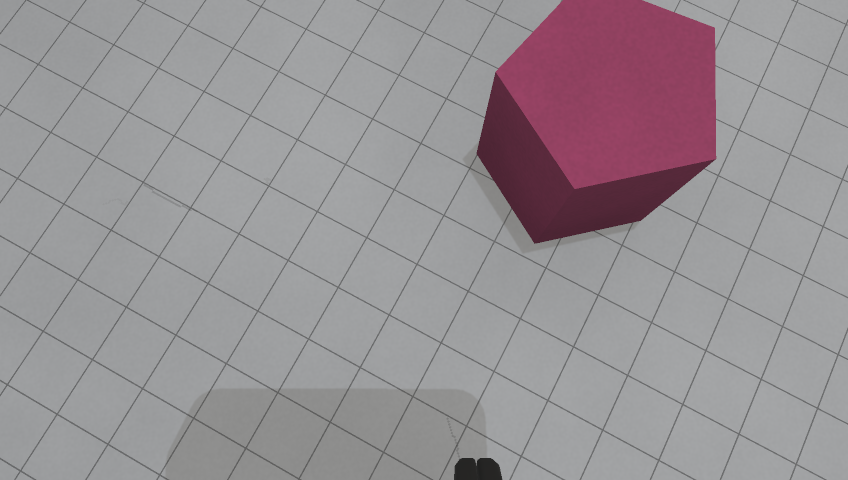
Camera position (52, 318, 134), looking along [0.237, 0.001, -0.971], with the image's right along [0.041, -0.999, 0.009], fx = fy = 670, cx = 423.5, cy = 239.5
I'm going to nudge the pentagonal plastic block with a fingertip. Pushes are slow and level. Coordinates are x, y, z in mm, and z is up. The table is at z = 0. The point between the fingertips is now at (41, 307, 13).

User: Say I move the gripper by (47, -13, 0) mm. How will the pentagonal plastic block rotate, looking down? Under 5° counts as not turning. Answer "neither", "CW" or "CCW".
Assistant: neither
